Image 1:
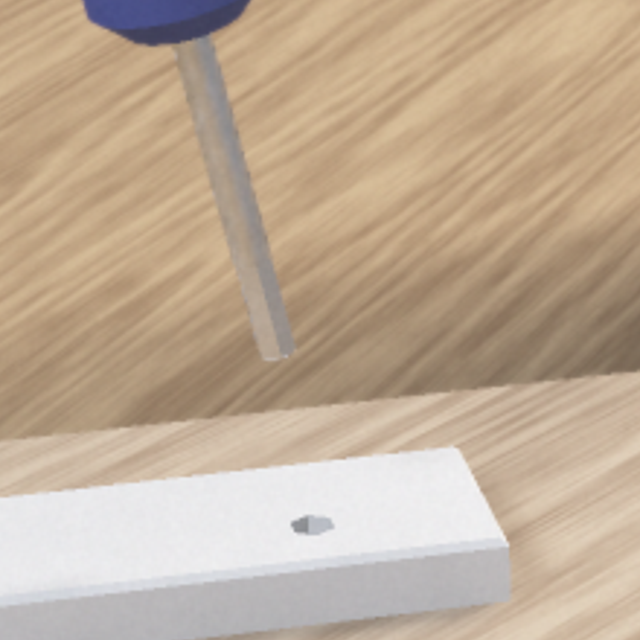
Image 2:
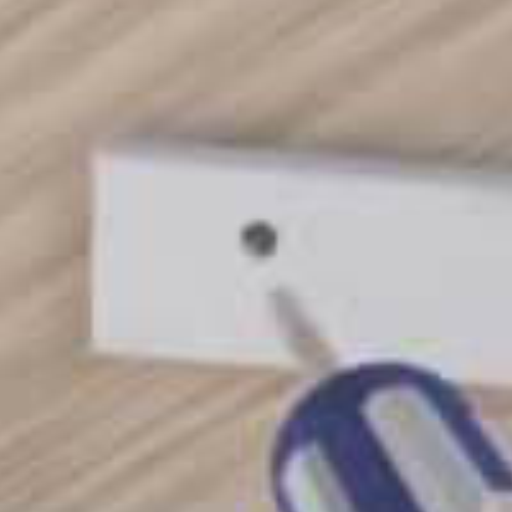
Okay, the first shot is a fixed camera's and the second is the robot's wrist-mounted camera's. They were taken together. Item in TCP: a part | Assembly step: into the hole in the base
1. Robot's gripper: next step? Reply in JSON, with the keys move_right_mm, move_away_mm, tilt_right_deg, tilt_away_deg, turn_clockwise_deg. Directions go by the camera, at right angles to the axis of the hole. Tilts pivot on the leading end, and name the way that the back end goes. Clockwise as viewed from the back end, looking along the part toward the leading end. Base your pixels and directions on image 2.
{"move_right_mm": -2.5, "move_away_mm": -0.4, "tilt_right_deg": -12, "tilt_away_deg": -1, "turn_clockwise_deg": 2}
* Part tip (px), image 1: (278, 353)
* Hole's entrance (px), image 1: (312, 525)
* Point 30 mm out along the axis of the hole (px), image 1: (300, 237)
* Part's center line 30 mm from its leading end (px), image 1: (197, 61)
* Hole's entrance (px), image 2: (259, 240)
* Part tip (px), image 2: (281, 301)
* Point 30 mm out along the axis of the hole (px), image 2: (253, 338)
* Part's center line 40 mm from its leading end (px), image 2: (385, 479)
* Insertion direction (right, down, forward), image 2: [0.01, -0.52, 0.85]
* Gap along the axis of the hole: 18.4 mm
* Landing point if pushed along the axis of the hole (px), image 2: (282, 245)
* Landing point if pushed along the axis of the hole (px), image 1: (286, 526)
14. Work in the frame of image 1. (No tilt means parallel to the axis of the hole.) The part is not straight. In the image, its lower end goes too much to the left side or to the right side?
right
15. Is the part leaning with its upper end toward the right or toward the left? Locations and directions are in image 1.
Its upper end is leaning toward the left.
